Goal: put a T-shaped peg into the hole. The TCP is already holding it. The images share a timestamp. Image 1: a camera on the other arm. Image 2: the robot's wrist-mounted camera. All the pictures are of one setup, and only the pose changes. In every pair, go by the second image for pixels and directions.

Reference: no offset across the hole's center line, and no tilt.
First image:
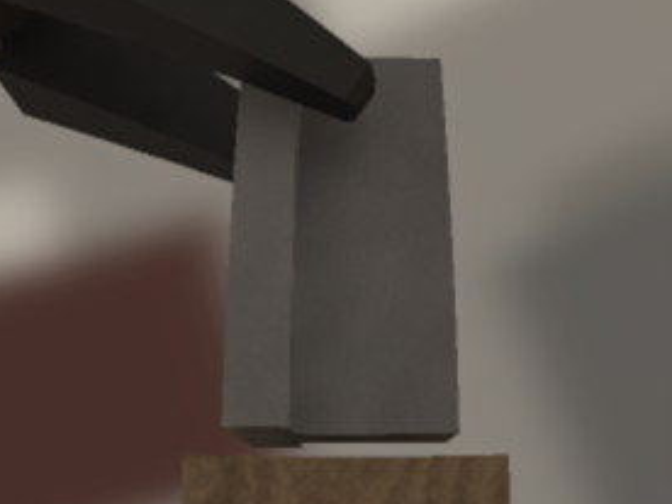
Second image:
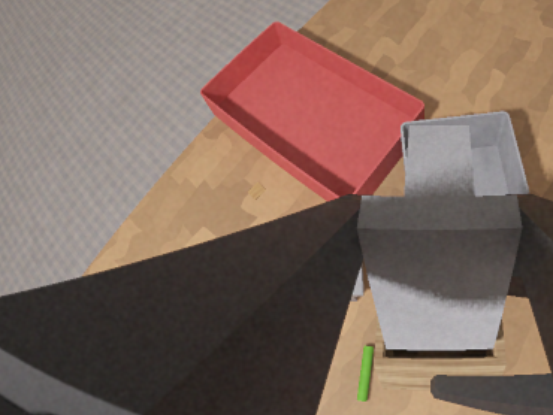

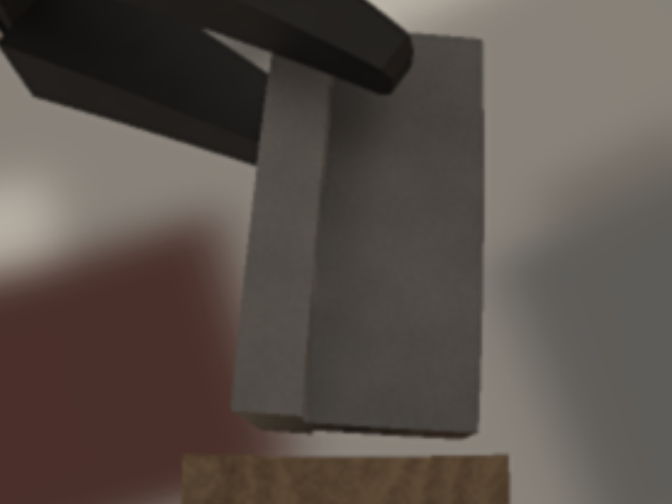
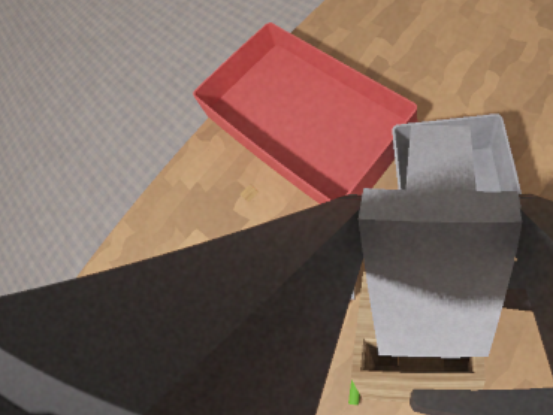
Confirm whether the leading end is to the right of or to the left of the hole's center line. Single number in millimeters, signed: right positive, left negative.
6.1

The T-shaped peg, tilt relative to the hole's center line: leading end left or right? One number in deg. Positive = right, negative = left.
-2

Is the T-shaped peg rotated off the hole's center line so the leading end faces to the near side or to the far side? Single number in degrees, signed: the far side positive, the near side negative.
-4

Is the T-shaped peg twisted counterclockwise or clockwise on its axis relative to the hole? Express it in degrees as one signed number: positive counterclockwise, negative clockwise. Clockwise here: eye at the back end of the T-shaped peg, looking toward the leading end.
0

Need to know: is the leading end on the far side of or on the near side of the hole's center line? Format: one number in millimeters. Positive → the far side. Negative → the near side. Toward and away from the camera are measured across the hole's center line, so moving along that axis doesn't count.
2.0

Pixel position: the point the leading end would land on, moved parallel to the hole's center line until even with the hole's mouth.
(434, 319)
